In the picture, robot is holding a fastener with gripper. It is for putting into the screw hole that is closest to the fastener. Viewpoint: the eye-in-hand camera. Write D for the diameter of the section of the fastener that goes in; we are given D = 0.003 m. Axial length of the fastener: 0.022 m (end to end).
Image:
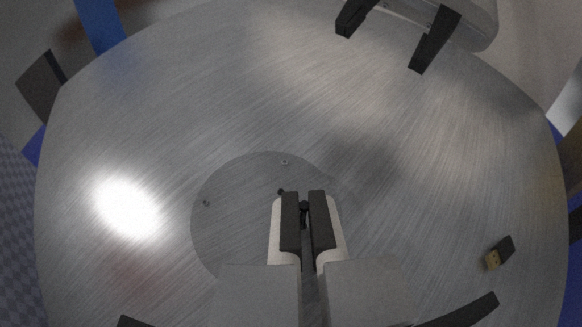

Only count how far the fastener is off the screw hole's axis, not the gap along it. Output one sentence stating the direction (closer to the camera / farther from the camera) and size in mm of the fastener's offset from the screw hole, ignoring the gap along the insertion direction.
The fastener is 1.8 mm closer to the camera.
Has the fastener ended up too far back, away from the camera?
No
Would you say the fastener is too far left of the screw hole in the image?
Yes
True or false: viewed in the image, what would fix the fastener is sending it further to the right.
True
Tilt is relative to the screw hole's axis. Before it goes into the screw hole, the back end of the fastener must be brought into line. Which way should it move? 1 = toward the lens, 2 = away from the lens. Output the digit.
1
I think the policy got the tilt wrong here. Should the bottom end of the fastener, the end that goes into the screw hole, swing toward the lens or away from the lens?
away
